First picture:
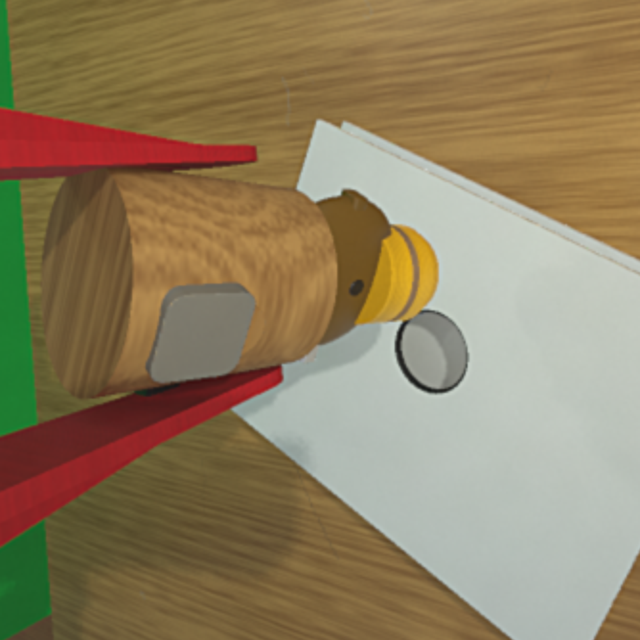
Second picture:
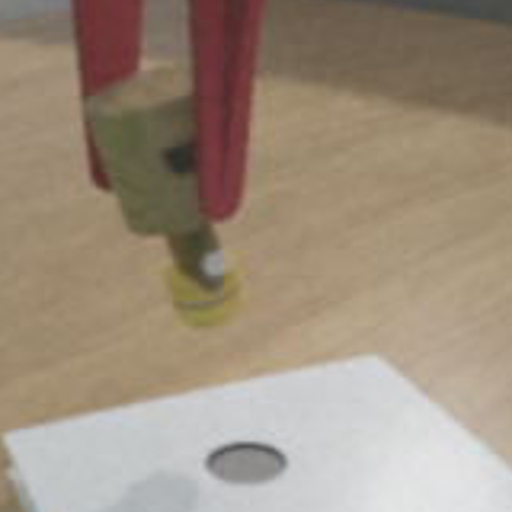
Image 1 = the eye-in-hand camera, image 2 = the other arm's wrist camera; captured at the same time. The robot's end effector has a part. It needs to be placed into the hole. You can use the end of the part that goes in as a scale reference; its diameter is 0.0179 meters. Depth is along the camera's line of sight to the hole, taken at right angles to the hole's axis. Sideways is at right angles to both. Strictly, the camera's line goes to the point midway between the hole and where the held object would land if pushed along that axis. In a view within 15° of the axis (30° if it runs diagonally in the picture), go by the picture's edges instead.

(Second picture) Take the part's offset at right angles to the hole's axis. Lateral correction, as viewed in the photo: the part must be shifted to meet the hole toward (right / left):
Right

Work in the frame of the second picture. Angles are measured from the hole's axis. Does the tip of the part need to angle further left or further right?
Further left

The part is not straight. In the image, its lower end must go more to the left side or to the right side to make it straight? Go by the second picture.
left

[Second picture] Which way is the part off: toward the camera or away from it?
Away from the camera, 25.1 mm.

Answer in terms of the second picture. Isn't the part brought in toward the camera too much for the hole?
No

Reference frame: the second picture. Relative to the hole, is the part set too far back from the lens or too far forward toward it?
Too far back from the lens, 25.1 mm.

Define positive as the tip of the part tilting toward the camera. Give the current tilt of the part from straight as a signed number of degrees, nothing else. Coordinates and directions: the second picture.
-5

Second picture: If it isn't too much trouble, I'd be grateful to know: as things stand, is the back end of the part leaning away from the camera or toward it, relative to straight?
Toward

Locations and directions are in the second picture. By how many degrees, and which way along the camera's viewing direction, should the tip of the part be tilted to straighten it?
5° toward the camera
